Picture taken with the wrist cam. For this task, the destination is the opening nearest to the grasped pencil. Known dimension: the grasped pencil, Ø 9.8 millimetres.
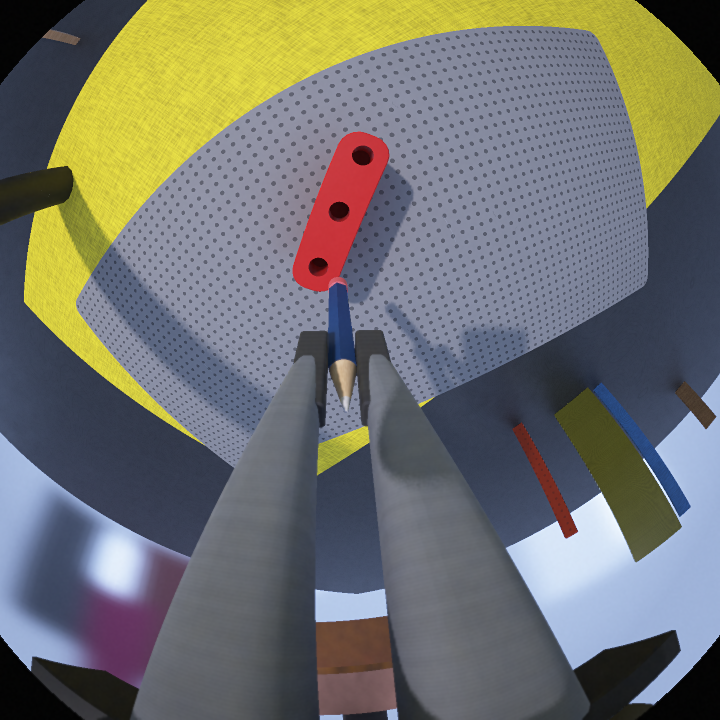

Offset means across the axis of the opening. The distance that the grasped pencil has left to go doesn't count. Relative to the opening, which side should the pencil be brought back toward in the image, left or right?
Left
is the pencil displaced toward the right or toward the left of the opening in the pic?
toward the right
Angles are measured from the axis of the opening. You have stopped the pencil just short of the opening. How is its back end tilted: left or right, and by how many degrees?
Right, 2°
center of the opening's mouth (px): x=318, y=267
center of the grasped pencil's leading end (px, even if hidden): x=337, y=285
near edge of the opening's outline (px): x=319, y=257
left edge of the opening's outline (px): x=308, y=265
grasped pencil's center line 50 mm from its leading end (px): x=340, y=333
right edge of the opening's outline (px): x=328, y=268
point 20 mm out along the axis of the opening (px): x=315, y=276
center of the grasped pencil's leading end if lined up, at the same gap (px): x=314, y=283
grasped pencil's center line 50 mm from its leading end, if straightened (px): x=336, y=330
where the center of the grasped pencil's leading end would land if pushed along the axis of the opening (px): x=338, y=268
